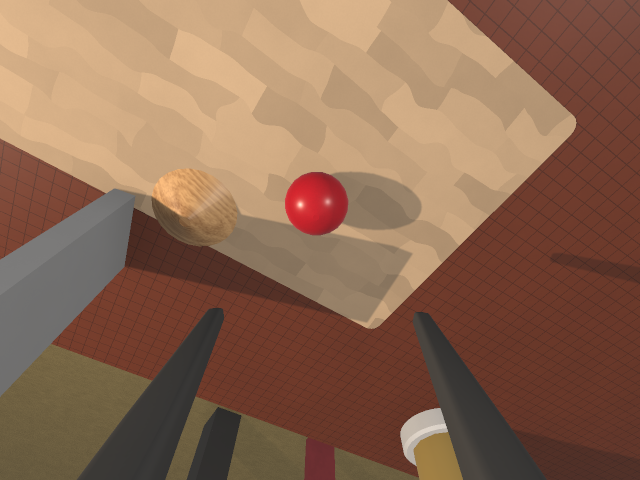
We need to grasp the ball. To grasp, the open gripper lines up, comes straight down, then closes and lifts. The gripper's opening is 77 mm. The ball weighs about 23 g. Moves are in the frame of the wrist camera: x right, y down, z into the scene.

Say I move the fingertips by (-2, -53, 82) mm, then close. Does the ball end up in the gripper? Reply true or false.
true

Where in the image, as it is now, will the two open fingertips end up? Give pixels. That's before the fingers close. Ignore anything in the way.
(257, 205) and (374, 207)
